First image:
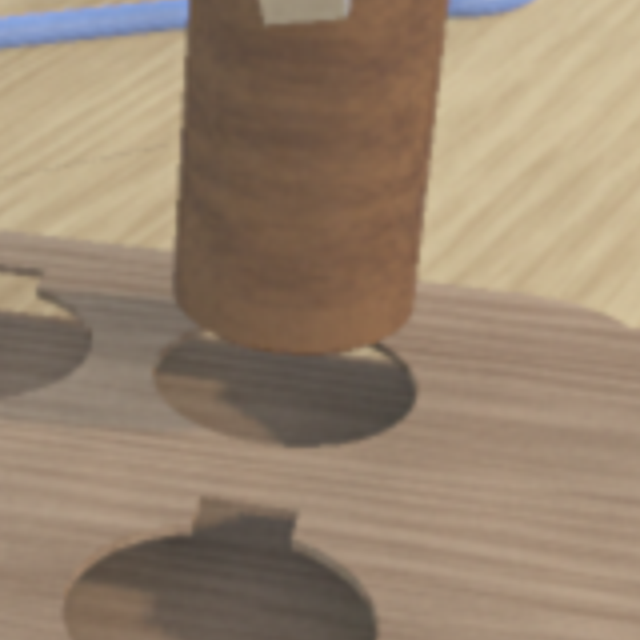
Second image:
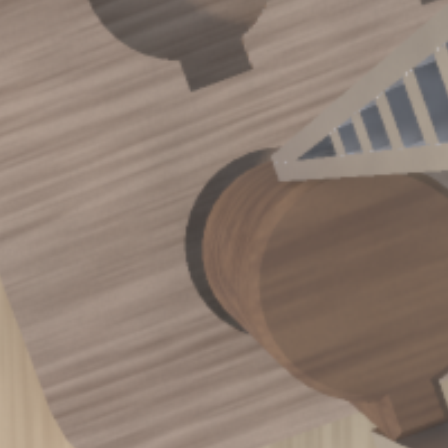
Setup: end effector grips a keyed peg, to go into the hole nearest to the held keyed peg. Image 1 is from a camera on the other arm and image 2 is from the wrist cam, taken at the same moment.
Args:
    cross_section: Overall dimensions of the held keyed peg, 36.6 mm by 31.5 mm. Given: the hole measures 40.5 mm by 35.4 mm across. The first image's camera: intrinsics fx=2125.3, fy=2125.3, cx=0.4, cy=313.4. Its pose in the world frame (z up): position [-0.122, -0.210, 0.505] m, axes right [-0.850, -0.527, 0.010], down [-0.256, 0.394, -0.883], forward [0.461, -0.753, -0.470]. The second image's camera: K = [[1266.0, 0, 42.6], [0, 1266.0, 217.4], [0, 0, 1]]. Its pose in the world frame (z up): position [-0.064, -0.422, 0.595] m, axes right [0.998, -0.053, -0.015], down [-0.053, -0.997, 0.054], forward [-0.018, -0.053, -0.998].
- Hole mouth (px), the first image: (284, 378)
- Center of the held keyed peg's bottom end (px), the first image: (291, 302)
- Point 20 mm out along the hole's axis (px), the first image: (295, 244)
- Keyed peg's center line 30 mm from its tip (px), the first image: (309, 89)
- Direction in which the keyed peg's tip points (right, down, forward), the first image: [-0.01, 0.88, 0.47]
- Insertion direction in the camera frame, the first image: [-0.01, 0.88, 0.47]
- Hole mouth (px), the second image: (281, 243)
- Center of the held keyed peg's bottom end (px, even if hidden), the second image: (292, 248)
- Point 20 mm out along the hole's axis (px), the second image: (302, 252)
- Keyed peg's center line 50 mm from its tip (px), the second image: (360, 278)
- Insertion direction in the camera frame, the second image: [0.01, -0.05, 1.00]
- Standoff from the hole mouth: 11.6 mm
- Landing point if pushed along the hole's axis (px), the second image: (281, 243)
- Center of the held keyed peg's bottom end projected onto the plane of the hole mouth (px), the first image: (285, 378)
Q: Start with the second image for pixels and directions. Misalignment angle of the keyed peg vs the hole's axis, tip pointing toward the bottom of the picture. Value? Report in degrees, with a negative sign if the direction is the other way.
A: -0.2
